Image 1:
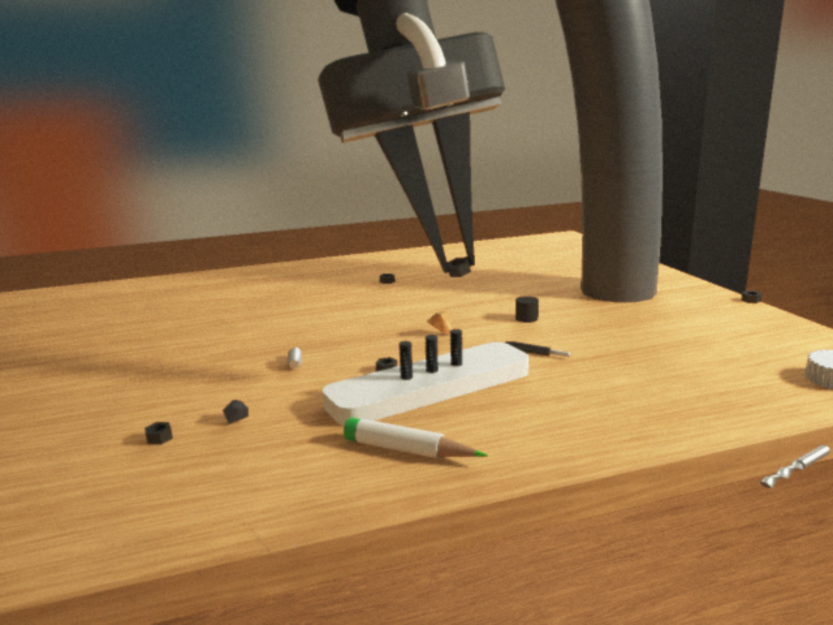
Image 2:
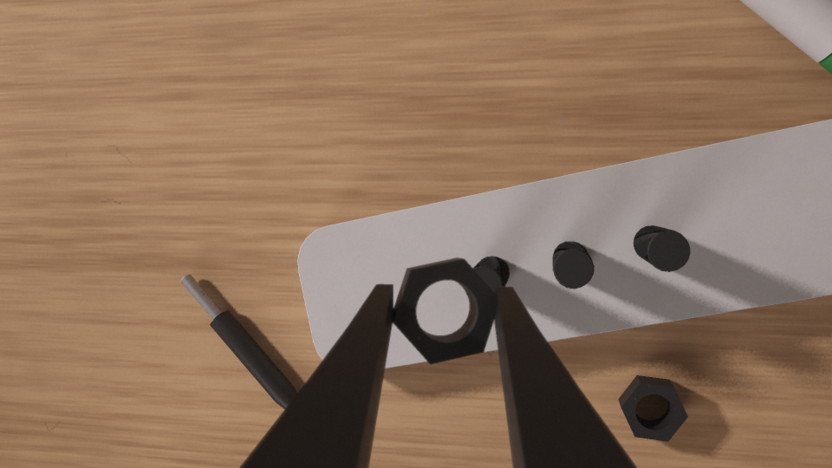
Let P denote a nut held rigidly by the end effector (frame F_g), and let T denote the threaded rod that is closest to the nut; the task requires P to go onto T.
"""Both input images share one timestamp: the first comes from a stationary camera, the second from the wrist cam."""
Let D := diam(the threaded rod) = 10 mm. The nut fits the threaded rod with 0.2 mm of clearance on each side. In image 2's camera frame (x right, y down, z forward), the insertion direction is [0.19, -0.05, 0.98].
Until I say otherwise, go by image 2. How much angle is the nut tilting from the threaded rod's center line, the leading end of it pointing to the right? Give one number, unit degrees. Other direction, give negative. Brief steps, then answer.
Leading end at [440, 306]
10 mm back along its center line: [448, 312]
If it were straight, that would be at [431, 316]
The difference has a component of 17.1 px to the right
At about 6.0 px/mm, that's 17.1 / 6.0 = 2.8 mm
Its tail end leans asin(2.8 / 10) = 16° that way, so its leading end points to the left
Answer: -16
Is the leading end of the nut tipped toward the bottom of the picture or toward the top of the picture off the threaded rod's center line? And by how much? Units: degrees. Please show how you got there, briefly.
Leading end at [440, 306]
10 mm back along its center line: [448, 312]
If it were straight, that would be at [431, 316]
The difference has a component of 4.2 px toward the top of the picture
At about 6.02 px/mm, that's 4.2 / 6.02 = 0.7 mm
Its tail end leans asin(0.7 / 10) = 4° that way, so its leading end points toward the bottom of the picture
Answer: Down, 4°
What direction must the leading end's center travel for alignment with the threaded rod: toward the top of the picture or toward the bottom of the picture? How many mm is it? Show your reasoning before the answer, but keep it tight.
Leading end at [440, 306], threaded rod at [483, 285]
Gap along the axis ≈ 46.8 mm
Pushed straight on, it lands at [470, 275]
Its miss has a component of 9.4 px toward the top of the picture
Scale that way ≈ 4.02 px/mm
Offset = 9.4 / 4.02 = 2.3 mm
Answer: Down, 2.3 mm
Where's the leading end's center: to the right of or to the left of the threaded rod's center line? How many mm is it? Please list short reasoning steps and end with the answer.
Leading end at [440, 306], threaded rod at [483, 285]
Gap along the axis ≈ 46.8 mm
Pushed straight on, it lands at [470, 275]
Its miss has a component of 12.3 px to the left
Scale that way ≈ 4.03 px/mm
Offset = 12.3 / 4.03 = 3.1 mm
Answer: Left, 3.1 mm
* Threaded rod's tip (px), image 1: [456, 330]
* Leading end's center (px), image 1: [460, 272]
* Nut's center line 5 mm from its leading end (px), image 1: [458, 266]
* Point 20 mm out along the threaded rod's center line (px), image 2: [474, 297]
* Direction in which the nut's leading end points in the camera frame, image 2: [-0.10, 0.02, 0.99]
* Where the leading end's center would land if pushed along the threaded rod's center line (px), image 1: [461, 331]
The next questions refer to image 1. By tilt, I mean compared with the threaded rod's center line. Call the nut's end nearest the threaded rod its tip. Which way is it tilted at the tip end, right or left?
right
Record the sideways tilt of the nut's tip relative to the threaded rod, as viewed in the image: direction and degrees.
Right, 14°
